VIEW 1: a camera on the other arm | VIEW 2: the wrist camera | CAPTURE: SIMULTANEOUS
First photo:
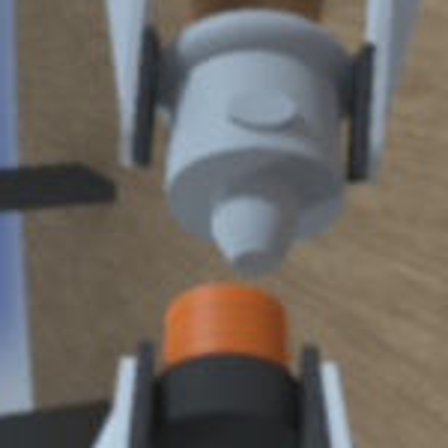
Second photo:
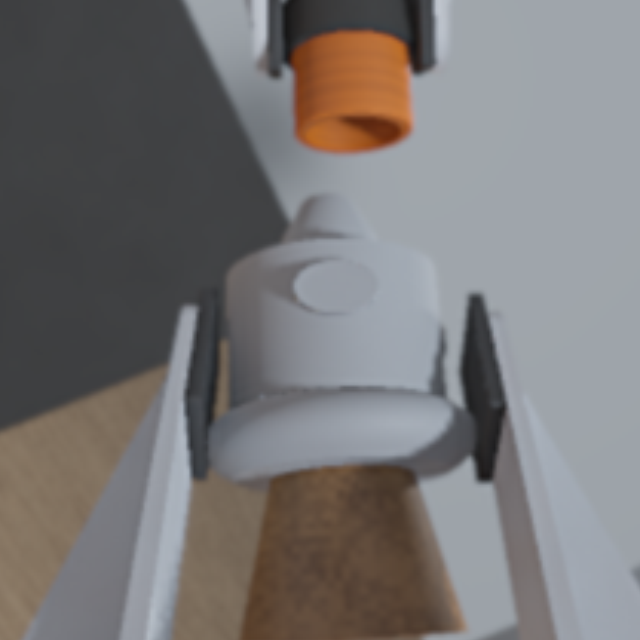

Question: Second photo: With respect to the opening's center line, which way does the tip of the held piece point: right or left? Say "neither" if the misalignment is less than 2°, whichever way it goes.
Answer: neither
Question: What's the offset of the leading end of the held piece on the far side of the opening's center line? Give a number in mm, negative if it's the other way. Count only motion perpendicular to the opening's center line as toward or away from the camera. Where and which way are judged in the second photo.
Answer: 0.0
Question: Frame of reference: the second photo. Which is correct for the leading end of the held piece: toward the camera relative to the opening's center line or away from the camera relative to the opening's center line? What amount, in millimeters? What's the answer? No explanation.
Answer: 0.0 mm
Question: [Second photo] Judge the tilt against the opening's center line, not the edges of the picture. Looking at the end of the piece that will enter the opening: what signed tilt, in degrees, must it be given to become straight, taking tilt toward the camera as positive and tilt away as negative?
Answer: 8°
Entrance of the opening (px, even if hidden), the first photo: [226, 317]
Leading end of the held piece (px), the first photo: [255, 263]
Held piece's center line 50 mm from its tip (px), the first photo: [254, 46]
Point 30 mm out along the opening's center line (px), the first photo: [227, 182]
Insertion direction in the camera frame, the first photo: [0.00, 0.69, -0.72]
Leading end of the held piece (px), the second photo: [327, 204]
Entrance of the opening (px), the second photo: [354, 134]
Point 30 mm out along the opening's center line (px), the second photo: [364, 316]
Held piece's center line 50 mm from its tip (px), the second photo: [345, 522]
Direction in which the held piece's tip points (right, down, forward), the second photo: [-0.07, -0.84, 0.53]
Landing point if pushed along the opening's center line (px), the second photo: [324, 135]
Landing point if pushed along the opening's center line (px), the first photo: [256, 319]
